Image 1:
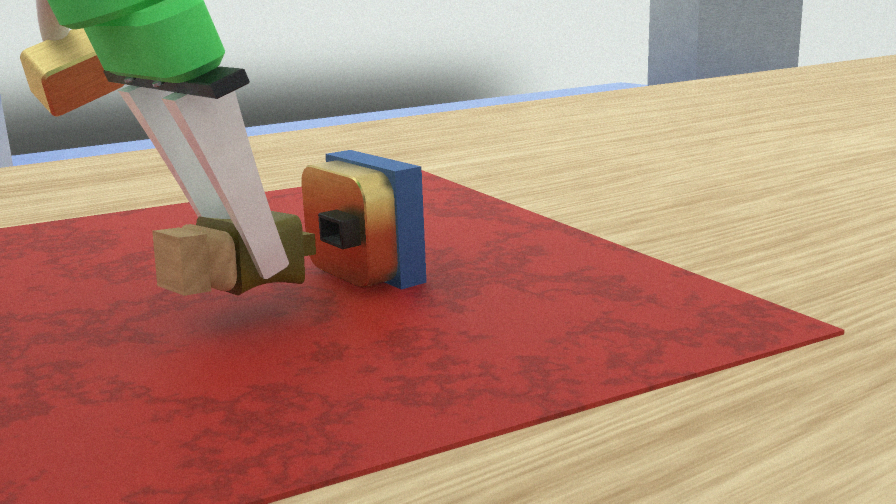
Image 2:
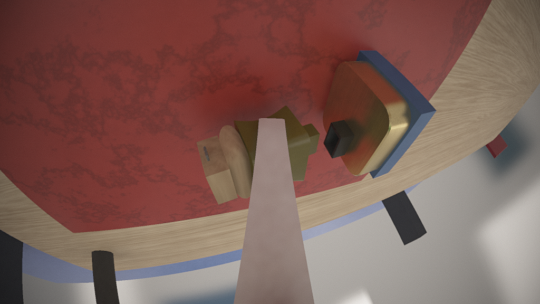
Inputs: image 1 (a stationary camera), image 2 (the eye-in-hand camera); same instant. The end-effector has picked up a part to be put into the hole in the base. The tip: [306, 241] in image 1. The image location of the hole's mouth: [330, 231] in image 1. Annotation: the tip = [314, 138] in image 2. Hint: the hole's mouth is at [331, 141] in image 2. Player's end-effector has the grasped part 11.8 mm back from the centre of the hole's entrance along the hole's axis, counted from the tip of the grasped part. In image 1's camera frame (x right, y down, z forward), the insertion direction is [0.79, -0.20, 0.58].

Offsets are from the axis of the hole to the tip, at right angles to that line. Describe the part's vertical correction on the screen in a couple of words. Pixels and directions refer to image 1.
Move it up
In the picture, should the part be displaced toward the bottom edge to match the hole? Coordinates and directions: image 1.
No
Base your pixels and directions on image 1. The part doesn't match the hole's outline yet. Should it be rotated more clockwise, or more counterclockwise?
It should be rotated more clockwise.
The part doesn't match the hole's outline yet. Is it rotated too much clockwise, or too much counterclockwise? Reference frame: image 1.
It's rotated too much counterclockwise.
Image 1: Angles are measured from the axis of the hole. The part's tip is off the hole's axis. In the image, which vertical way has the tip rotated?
Down
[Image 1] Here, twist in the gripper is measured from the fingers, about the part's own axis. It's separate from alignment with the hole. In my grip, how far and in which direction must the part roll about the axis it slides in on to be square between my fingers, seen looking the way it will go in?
4° clockwise
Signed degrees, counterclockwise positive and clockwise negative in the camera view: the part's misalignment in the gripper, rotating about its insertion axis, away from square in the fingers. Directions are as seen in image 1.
4°
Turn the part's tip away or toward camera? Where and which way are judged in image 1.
toward
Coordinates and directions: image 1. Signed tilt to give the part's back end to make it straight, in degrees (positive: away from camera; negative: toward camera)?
+3°
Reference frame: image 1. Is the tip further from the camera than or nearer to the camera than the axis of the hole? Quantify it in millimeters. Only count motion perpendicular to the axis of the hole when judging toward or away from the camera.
further, 3.8 mm
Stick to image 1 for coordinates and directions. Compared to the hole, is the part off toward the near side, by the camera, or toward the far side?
Toward the far side, 3.8 mm.
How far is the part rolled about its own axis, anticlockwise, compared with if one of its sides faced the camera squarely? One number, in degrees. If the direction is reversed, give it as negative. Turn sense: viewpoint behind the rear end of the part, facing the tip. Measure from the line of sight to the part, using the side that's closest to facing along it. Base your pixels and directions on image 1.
-10
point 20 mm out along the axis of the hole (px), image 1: [293, 239]
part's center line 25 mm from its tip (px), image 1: [259, 248]
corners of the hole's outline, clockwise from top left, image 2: [331, 126], [339, 138], [331, 155], [324, 143]
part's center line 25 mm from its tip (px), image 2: [278, 150]
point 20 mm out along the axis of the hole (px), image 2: [304, 148]
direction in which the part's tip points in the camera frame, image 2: [0.92, -0.31, 0.23]
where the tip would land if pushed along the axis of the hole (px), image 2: [330, 134]
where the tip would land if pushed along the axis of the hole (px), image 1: [327, 237]
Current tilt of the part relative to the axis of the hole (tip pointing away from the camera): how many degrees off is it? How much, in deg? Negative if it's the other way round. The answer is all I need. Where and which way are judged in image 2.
+1
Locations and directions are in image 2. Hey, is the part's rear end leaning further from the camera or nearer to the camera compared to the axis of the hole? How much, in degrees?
nearer, 1°
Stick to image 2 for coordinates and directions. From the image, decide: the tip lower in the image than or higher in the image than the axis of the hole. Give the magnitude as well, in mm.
higher, 4.6 mm
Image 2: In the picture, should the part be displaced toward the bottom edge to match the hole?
Yes
